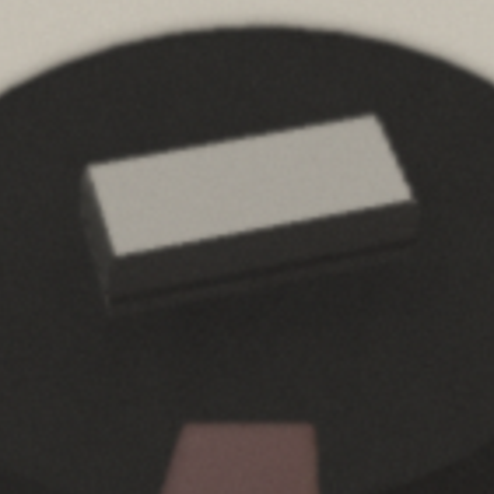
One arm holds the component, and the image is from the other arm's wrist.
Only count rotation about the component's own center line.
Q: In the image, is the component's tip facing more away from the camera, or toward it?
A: toward

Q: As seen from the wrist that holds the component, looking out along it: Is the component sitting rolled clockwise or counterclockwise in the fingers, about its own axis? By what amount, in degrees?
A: clockwise, 16.4 degrees

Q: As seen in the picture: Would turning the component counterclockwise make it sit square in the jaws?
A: no

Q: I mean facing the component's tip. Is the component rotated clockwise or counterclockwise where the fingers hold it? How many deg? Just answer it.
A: counterclockwise, 16.4 degrees

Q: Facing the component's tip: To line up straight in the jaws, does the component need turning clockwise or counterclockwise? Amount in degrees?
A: clockwise, 16.4 degrees
